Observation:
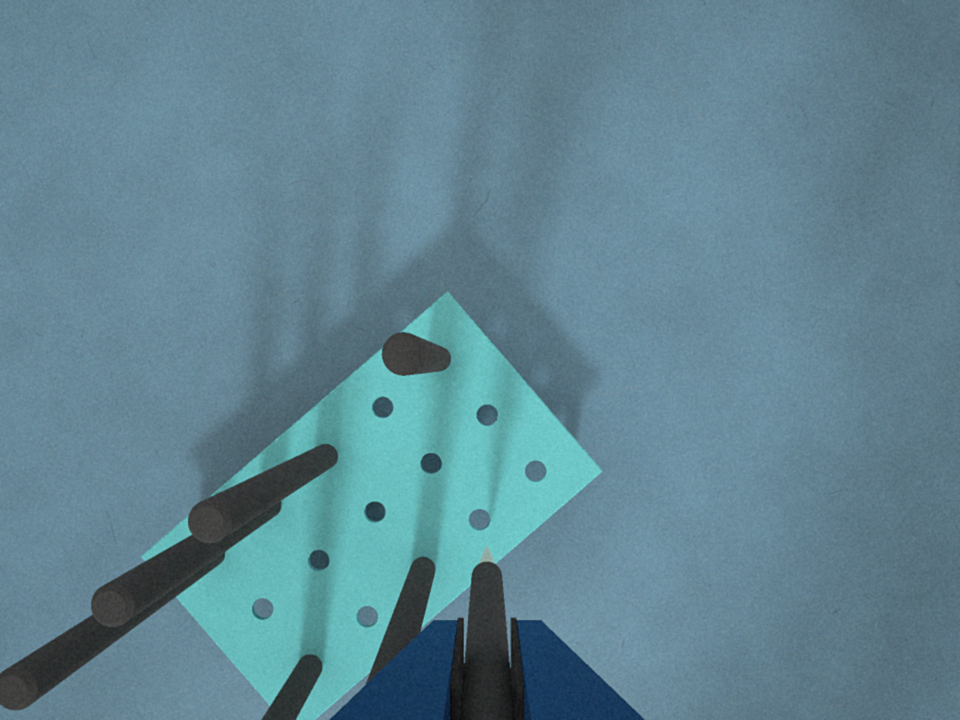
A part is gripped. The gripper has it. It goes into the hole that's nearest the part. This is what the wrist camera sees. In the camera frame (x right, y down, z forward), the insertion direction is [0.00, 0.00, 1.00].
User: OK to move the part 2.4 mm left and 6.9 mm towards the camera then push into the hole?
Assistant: No. Swing the part's rear end 3° away from the camera, pivoting on its tip. Then make that move, and slide it straight in.
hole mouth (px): (479, 519)
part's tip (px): (486, 548)
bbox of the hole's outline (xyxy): [468, 508, 490, 530]
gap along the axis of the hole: 6.0 mm
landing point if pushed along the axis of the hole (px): (486, 542)
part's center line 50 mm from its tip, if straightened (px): (486, 627)
